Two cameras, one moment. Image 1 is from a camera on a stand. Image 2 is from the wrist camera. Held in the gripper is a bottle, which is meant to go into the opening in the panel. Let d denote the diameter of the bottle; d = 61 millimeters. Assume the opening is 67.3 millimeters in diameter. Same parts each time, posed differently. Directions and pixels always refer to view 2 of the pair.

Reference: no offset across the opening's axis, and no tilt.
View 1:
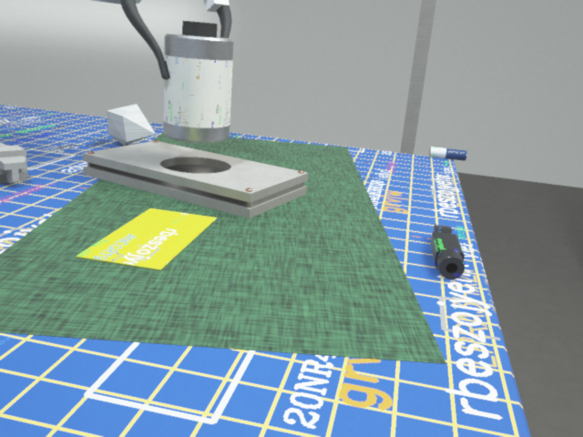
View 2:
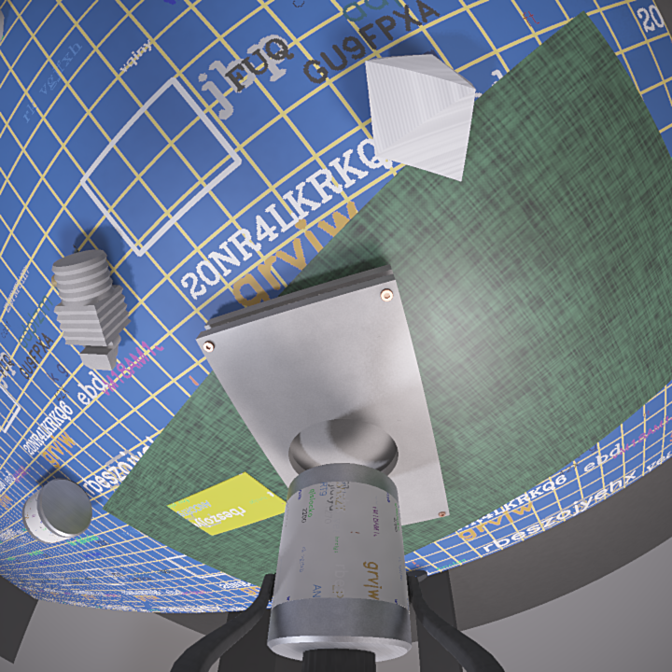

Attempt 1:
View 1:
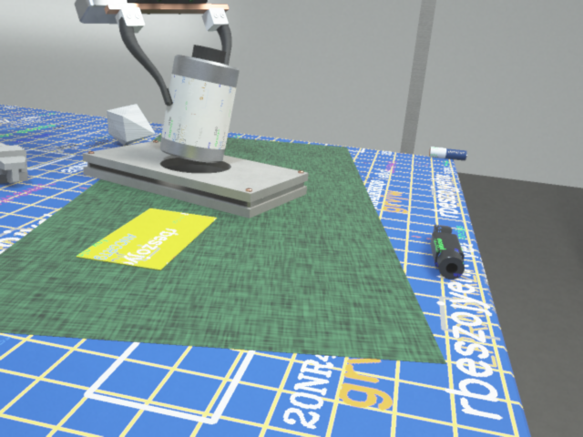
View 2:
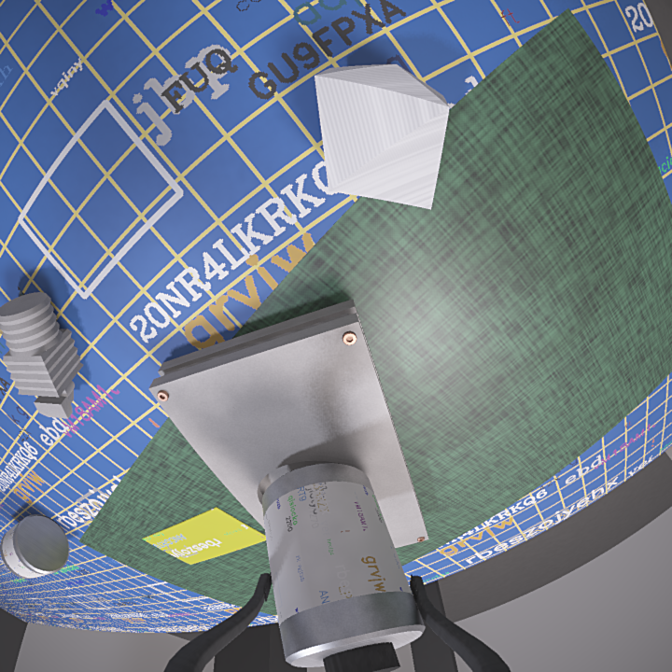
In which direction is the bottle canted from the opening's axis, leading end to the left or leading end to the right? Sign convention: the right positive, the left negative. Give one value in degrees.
-9

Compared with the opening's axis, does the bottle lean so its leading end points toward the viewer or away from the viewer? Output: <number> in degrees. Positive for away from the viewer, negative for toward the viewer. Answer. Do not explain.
0

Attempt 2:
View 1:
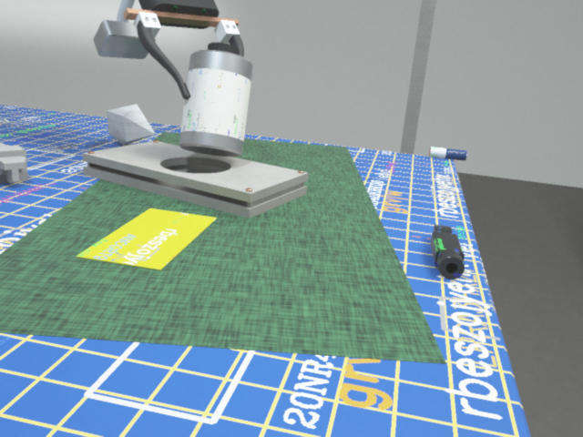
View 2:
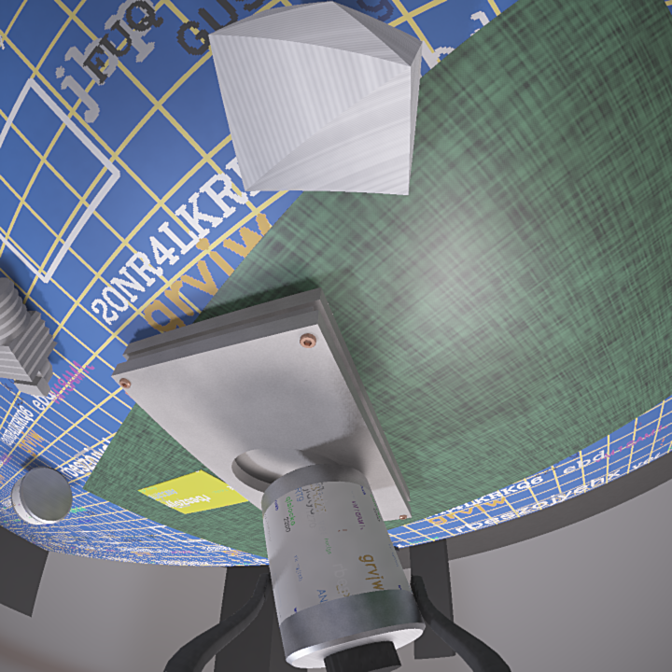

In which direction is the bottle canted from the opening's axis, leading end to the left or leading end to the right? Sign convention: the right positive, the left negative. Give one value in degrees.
-13

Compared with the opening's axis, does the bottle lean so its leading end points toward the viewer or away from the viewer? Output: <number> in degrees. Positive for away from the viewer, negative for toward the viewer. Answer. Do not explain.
14

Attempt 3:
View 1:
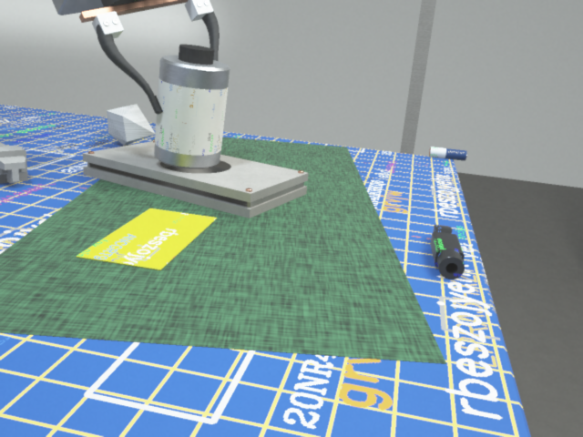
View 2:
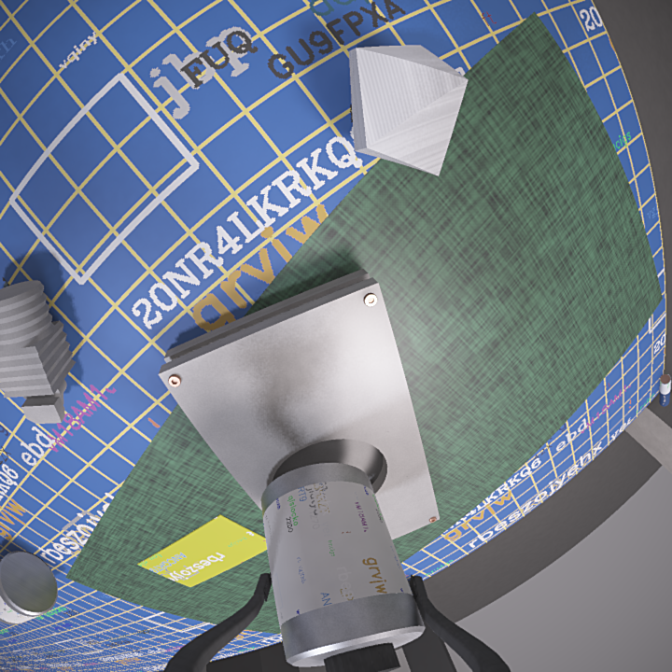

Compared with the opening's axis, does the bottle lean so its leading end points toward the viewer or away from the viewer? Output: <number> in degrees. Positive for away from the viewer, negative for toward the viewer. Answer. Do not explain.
-6

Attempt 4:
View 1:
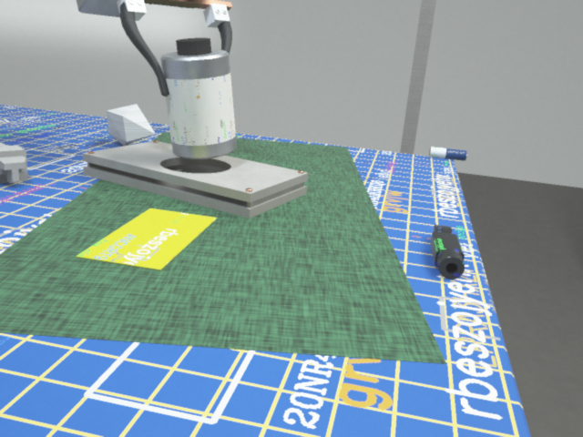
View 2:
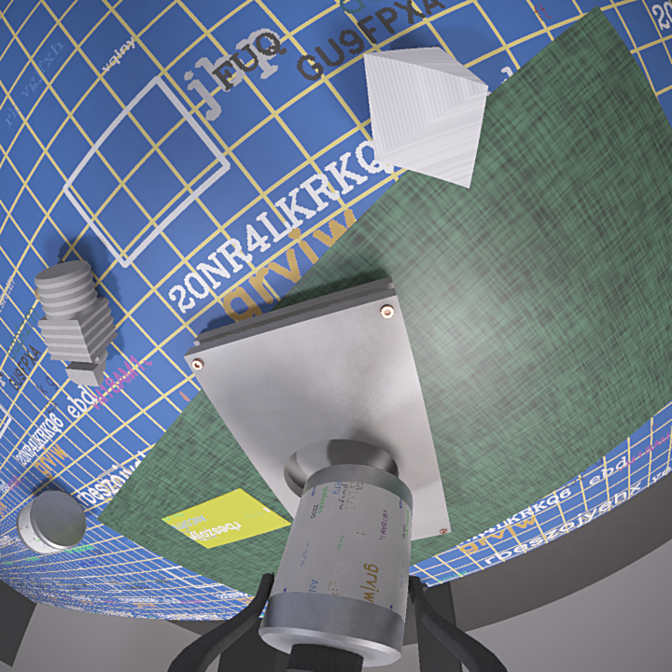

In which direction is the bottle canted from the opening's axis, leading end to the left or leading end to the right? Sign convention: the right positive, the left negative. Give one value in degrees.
9

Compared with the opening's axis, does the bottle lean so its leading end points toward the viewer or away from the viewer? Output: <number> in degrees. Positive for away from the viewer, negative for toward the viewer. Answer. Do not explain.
1
